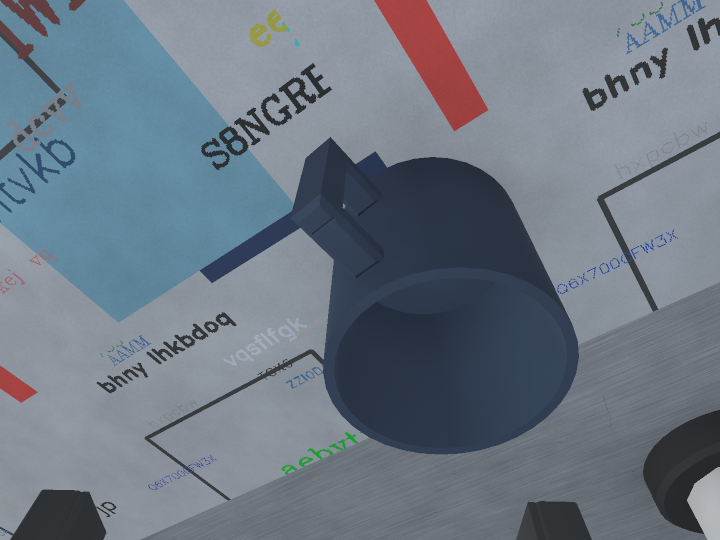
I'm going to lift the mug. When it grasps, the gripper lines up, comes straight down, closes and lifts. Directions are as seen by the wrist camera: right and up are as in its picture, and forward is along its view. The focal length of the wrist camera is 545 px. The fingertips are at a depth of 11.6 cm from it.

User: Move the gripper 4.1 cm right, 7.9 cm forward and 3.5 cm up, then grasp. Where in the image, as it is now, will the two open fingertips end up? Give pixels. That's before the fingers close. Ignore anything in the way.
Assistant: (319, 315) and (570, 321)

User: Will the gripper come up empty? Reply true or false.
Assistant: false
